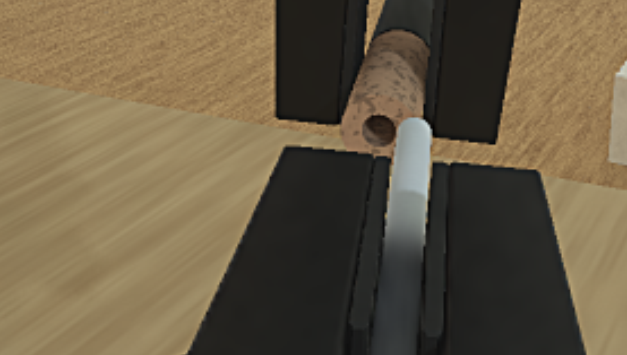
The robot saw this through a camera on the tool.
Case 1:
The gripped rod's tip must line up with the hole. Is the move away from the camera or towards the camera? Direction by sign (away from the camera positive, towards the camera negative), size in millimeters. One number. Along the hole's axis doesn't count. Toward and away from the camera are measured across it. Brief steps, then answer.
Leading end at (414, 131), hole at (378, 131)
Gap along the axis ≈ 12.4 mm
Pushed straight in, it lands at (422, 94)
Its miss has a component of 46.2 px towards the camera
Scale that way ≈ 6.91 px/mm
Offset = 46.2 / 6.91 = 6.7 mm
Final answer: 6.7
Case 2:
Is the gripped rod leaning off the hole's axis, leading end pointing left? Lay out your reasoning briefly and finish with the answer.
Leading end at (414, 131)
30 mm back along its center line: (403, 250)
If it were straight, that would be at (389, 248)
The difference has a component of 13.6 px right
At about 9.85 px/mm, that's 13.6 / 9.85 = 1.4 mm
Its back end leans asin(1.4 / 30) = 3° that way, so its leading end points left
Final answer: yes
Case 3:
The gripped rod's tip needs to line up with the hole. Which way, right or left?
left
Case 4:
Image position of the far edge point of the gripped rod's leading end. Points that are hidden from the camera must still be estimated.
(411, 141)
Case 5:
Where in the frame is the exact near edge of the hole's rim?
(382, 115)
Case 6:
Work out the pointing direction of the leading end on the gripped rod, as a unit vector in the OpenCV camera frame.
[0.04, -0.22, 0.97]
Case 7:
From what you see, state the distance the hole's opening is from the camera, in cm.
17.4 cm
